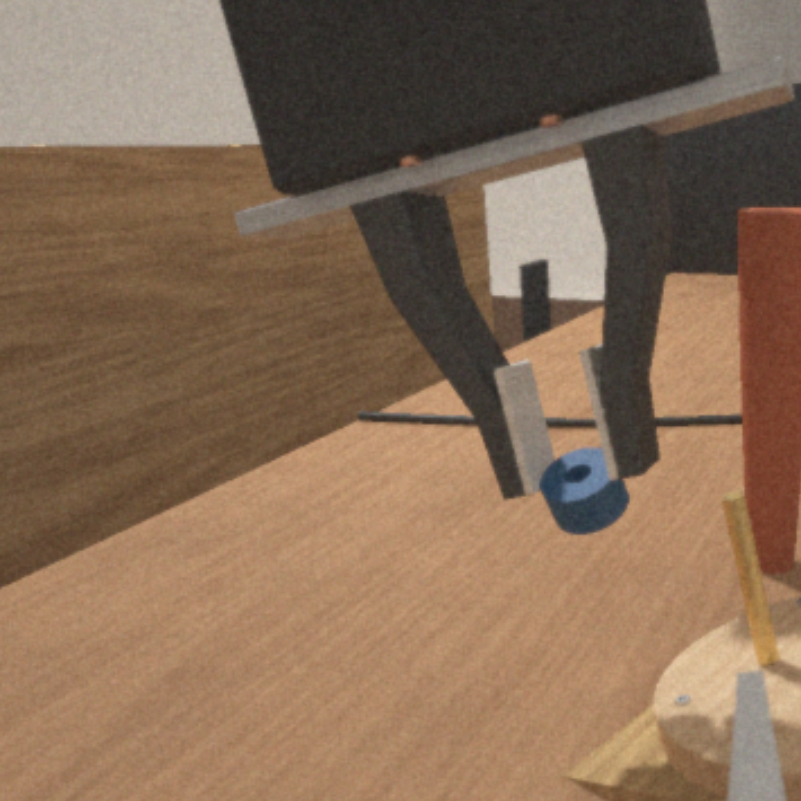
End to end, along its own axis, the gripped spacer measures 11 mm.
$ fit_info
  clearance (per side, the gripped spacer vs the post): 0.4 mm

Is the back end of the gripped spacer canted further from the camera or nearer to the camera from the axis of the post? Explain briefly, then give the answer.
If it were straight, the gripped spacer would be seen about 78° from end-on
It's seen about 51° from end-on
Its back end leans 78 - 51 = 27° nearer to the camera, so its leading end points further from the camera
Answer: Nearer
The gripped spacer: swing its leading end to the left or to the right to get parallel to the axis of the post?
Left
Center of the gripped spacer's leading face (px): (592,507)
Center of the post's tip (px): (732,493)
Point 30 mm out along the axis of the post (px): (706,378)
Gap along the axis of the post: 5.6 mm
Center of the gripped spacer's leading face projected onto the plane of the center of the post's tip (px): (597,528)
